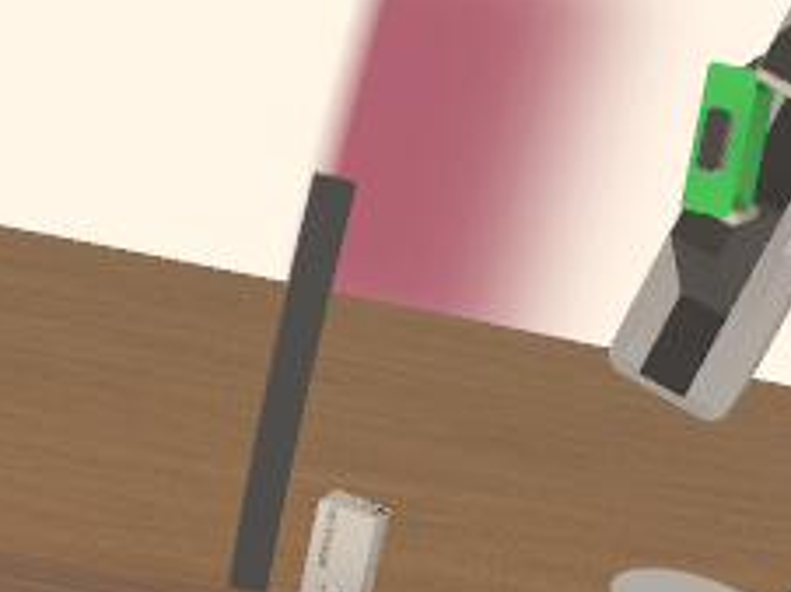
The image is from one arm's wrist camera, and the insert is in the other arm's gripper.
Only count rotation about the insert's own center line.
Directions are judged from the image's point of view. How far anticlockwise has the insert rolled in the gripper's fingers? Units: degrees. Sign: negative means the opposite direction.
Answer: 17
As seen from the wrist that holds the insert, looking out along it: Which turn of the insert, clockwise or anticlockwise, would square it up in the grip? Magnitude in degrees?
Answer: 17° anticlockwise
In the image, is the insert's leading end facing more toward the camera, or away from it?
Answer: toward
